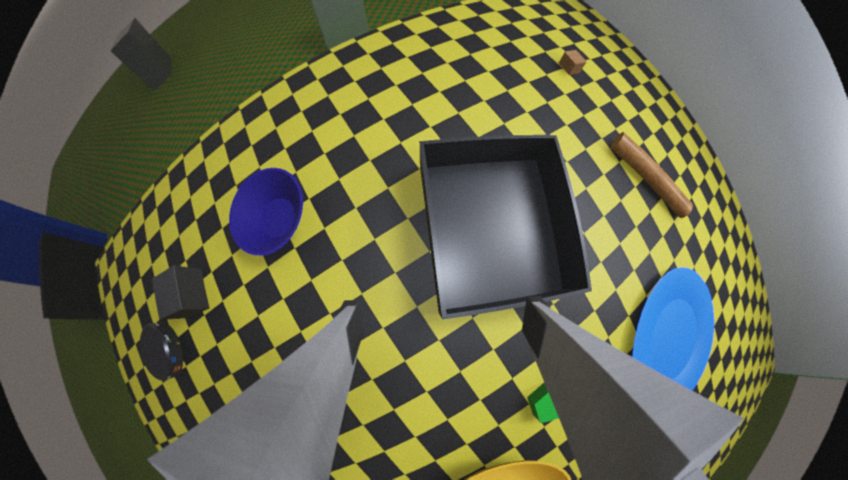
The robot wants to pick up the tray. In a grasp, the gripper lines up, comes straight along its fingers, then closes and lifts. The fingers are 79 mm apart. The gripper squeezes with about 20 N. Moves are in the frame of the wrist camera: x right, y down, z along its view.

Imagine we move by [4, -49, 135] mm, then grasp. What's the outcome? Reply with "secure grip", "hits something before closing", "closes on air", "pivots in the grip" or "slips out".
secure grip
